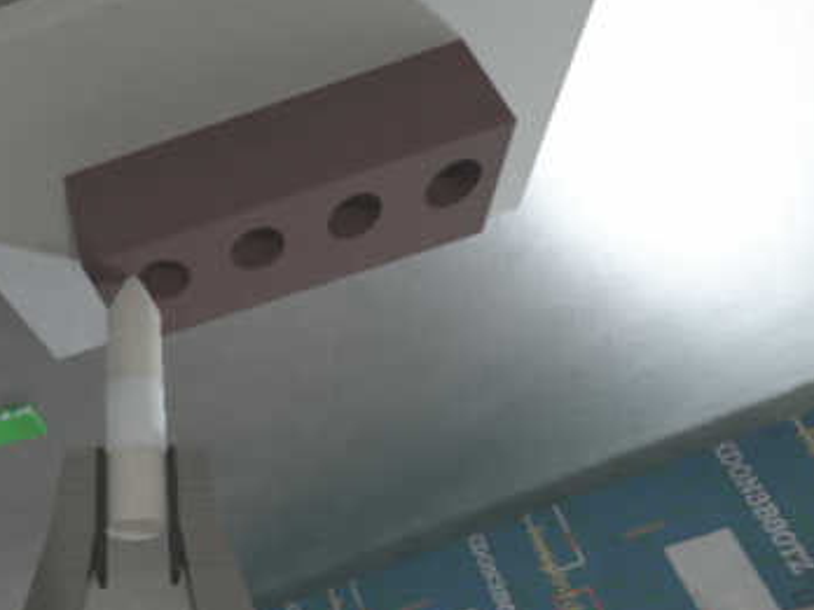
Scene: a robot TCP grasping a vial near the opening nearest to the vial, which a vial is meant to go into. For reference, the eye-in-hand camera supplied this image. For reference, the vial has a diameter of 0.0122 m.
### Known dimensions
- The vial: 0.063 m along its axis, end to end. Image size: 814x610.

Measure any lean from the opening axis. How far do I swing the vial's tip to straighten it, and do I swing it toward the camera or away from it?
1.8°, toward the camera
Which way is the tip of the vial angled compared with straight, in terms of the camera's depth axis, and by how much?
Away from the camera, 1.8°
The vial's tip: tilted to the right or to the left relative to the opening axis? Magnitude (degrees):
9.6° right
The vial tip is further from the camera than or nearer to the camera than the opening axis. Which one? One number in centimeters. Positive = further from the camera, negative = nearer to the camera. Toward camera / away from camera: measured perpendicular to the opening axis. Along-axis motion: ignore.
-0.3
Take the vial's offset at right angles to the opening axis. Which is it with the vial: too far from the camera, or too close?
Too close to the camera, 3 mm.
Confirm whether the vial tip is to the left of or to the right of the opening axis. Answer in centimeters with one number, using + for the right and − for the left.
-0.7
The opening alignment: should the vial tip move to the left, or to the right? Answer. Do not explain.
Right
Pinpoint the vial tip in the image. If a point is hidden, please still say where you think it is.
(132, 280)
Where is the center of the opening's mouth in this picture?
(162, 281)
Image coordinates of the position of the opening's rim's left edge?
(135, 287)
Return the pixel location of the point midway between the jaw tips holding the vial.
(136, 456)
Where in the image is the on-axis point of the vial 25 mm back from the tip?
(134, 367)
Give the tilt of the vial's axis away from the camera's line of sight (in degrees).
47.1
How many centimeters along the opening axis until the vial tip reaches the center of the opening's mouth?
0.0 cm
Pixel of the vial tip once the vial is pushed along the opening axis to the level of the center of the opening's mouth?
(132, 279)
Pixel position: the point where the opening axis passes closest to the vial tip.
(163, 282)
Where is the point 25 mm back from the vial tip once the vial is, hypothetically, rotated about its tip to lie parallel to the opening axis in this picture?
(153, 366)
